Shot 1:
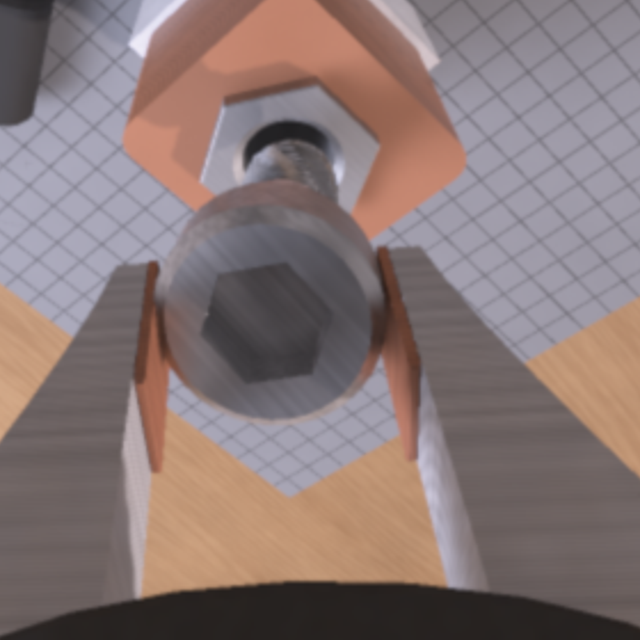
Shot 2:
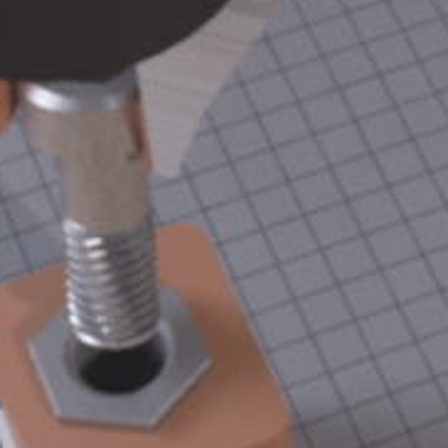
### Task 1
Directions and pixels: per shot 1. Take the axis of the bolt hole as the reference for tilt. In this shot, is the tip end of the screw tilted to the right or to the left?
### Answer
It's tilted to the right.
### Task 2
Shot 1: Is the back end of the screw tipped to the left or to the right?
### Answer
left
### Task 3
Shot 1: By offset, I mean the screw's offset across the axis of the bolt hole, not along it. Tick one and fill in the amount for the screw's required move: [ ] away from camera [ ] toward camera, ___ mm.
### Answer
Away from camera, 1.4 mm
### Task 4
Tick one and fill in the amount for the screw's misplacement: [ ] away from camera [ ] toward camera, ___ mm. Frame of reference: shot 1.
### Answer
Toward camera, 1.4 mm
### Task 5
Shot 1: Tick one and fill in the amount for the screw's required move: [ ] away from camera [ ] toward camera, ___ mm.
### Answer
Away from camera, 1.4 mm
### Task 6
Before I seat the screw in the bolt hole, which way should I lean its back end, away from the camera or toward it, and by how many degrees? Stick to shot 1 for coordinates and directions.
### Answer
Away from the camera, by 19 degrees.
